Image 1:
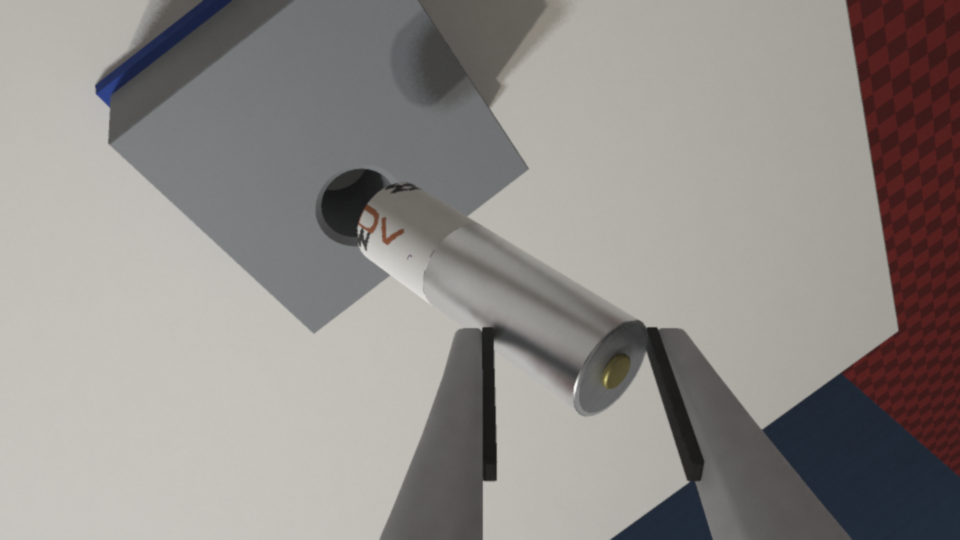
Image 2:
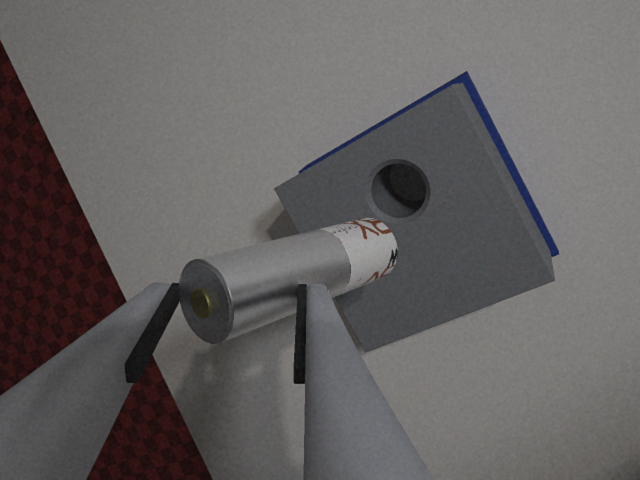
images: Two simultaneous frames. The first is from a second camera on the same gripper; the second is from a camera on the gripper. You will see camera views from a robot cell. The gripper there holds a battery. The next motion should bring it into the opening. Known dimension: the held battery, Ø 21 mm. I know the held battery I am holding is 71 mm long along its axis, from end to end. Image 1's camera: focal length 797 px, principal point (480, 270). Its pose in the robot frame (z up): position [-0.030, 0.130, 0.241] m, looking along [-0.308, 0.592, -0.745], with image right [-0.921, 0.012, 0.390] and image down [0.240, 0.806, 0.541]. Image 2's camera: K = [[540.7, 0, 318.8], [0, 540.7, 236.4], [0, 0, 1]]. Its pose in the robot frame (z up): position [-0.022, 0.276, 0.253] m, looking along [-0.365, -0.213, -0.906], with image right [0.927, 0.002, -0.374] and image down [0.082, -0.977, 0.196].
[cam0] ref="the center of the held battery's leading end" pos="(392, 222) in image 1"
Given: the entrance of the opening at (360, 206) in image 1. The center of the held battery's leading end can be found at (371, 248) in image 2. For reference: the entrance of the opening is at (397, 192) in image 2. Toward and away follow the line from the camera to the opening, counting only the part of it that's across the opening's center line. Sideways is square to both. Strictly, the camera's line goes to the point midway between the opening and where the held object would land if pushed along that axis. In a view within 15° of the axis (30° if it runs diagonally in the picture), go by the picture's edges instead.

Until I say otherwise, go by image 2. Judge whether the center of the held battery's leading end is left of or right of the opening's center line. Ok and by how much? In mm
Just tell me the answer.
Left, 0.8 mm

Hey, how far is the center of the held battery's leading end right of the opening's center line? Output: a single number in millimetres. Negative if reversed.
-0.8

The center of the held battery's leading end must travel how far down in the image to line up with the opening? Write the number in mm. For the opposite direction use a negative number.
-12.4

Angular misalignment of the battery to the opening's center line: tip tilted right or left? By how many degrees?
Right, 20.7°

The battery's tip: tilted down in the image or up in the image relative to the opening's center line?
Down

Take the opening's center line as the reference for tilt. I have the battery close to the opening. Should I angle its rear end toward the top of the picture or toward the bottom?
Bottom
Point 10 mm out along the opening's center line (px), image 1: (368, 222)
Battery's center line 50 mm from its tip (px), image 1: (538, 319)
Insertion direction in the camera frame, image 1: [-0.35, -0.49, 0.80]
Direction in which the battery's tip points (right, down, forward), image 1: [-0.66, -0.43, 0.62]
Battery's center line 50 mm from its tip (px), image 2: (264, 282)
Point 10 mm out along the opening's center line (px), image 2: (391, 197)
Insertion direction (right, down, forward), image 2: [0.34, -0.27, 0.90]
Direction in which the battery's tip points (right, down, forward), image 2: [0.65, -0.17, 0.74]
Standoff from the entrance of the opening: 35.0 mm
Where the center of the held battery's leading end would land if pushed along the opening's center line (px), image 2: (393, 222)
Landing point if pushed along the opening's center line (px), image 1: (359, 166)
